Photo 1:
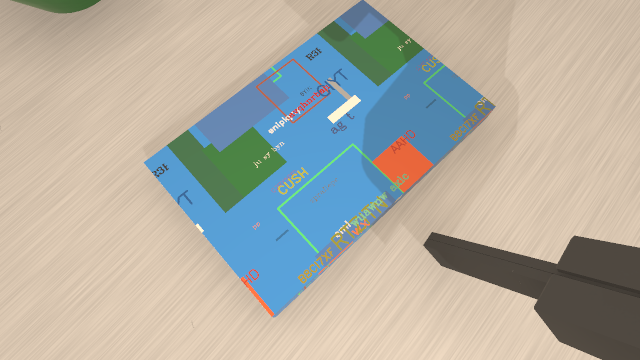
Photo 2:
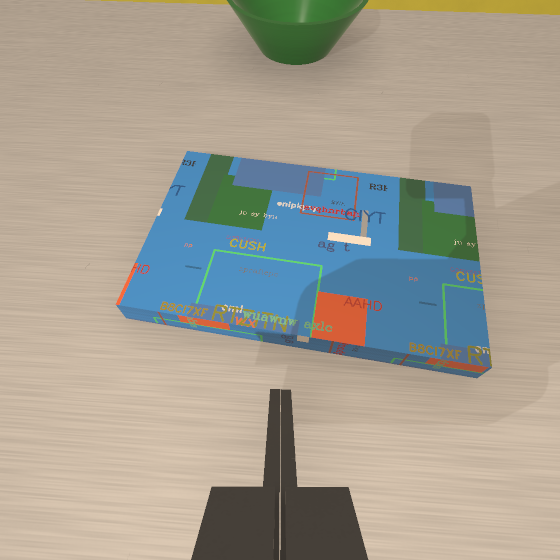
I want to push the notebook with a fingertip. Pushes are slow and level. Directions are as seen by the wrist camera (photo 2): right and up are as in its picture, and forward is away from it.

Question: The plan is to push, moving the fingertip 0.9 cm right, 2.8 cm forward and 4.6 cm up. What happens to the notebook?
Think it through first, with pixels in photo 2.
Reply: The push goes from (280, 410) to (301, 287).
In photo 2, it goes mostly up.
The center of mass is at (310, 247).
The push's line passes through the center of mass.
Pushing up, through the center of mass, slides it with almost no turn.
Answer: It slides along with almost no turn.
